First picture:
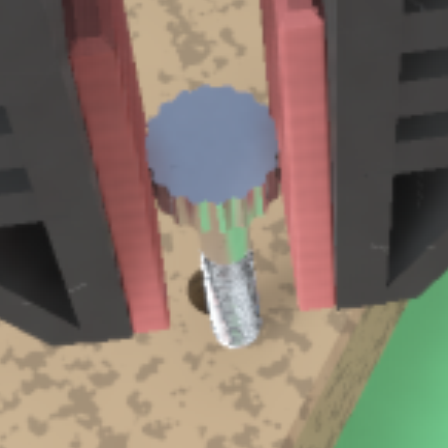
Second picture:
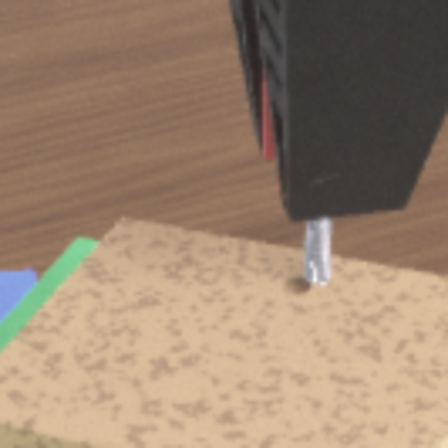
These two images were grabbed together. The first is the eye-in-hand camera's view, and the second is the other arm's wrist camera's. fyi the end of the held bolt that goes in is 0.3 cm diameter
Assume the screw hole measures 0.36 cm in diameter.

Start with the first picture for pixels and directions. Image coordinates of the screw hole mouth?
x=216, y=289

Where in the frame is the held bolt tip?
x=236, y=327

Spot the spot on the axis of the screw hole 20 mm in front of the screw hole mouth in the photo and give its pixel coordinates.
x=208, y=100

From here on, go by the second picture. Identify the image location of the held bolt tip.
x=317, y=277

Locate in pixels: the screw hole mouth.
x=296, y=286

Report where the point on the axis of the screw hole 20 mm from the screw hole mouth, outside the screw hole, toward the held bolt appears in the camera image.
x=295, y=135

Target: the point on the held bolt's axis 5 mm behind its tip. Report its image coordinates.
x=318, y=242

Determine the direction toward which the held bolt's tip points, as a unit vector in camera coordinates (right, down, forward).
[0.03, 0.83, 0.56]

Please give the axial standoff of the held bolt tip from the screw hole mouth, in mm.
0.2

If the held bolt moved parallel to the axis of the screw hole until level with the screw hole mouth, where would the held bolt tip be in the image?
x=317, y=279

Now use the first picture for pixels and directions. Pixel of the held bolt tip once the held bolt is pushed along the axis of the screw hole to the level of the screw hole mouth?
x=236, y=328

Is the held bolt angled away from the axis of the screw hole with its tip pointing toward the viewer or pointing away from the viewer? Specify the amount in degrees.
0°

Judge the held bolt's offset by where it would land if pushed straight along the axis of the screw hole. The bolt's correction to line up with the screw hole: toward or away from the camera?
Away

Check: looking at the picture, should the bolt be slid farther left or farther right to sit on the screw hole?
Farther left

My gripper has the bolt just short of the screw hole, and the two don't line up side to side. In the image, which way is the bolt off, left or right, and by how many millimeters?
Right, 1.2 mm

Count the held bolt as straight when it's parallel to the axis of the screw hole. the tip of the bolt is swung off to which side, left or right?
right

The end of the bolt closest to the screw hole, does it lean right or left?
It leans right.
